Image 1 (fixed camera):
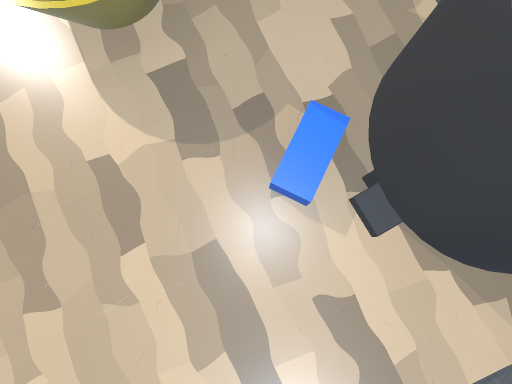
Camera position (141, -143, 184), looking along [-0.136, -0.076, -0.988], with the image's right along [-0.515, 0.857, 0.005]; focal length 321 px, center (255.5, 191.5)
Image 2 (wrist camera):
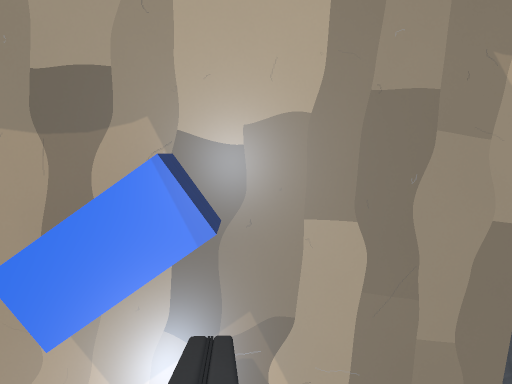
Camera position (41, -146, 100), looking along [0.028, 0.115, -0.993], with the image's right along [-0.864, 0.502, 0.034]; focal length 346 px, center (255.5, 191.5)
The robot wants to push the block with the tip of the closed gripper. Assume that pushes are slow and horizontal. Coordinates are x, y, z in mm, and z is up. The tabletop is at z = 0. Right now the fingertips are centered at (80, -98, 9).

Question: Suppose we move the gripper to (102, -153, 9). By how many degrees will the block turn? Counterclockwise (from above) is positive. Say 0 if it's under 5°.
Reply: -53

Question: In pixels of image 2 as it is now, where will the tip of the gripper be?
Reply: (30, 248)

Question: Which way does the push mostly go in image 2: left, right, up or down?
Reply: left

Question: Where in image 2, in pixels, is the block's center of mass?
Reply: (113, 246)
